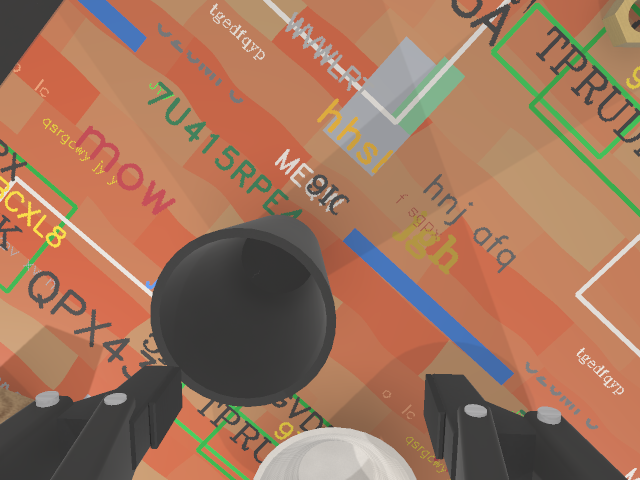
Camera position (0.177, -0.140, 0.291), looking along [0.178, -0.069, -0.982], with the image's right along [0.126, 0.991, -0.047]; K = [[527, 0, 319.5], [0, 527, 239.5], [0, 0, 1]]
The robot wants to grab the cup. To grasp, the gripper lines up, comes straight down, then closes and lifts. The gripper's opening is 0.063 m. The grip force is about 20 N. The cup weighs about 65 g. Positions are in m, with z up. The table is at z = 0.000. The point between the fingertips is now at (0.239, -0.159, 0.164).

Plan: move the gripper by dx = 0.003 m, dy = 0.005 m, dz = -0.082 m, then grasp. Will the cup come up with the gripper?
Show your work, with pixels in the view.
Open fingertips: (253, 301) and (406, 304)
Their height above the table: 0.082 m
Way in: clear.
The fingers overlap it by 0.026 m from their tips.
Width at the pads: 0.005 m
Once gripped, the pads press on it about 5° from head-on.
Weight: about 65 g
Center of mass: (265, 280), 0.031 m horizontally from the middle of where it's gripped
The pads can hold that.
Answer: Yes

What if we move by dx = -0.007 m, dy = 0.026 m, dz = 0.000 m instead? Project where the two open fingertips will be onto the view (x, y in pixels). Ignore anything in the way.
(274, 352) and (524, 359)

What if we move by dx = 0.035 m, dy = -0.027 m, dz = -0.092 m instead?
(200, 369) and (340, 373)

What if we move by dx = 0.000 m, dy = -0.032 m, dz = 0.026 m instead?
(4, 454) and (291, 465)

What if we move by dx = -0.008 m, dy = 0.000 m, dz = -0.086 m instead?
(240, 274) and (391, 278)

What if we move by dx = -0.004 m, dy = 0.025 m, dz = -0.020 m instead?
(282, 335) and (498, 341)

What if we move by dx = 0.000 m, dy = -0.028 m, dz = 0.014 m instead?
(52, 423) and (313, 432)
